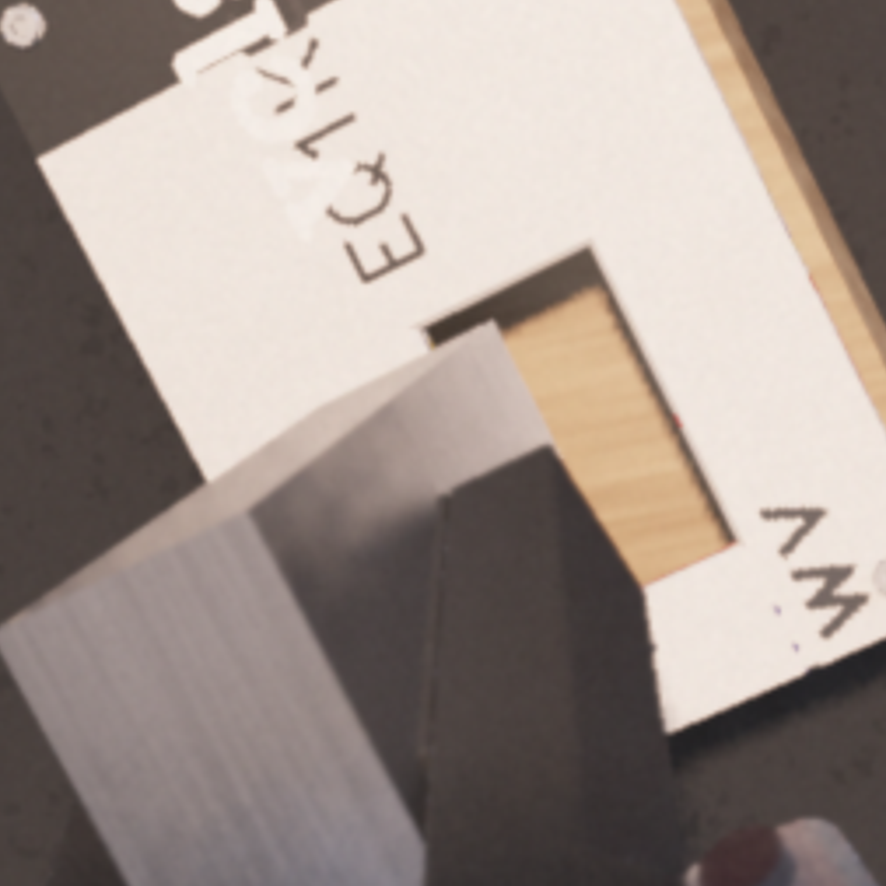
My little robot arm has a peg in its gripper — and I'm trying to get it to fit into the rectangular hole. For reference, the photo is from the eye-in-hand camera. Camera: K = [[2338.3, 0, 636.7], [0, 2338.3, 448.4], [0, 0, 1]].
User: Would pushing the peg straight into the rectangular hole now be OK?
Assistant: Yes. It's lined up and straight, so guide it straight in.
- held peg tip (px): [489, 526]
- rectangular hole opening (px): [577, 438]
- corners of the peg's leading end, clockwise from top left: [319, 405], [492, 320], [659, 647], [486, 724]
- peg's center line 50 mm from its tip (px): [338, 707]
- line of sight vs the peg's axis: 18°
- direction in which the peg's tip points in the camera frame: [0.13, -0.20, 0.97]
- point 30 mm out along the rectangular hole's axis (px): [524, 503]
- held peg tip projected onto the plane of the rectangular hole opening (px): [570, 431]
